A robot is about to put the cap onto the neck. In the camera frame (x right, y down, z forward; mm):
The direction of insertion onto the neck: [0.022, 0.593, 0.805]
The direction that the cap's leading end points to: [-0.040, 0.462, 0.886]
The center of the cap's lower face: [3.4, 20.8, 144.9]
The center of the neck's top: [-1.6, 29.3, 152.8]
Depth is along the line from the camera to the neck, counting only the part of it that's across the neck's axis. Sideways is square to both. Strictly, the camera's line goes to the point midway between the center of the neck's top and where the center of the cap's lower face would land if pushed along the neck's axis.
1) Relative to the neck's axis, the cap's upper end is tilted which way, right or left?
Right
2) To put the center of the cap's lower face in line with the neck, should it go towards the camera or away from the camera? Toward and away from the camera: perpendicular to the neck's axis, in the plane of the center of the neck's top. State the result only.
Towards
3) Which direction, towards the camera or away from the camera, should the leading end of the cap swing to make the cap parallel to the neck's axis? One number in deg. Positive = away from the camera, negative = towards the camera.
-9
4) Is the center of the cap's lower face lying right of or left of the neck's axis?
Right
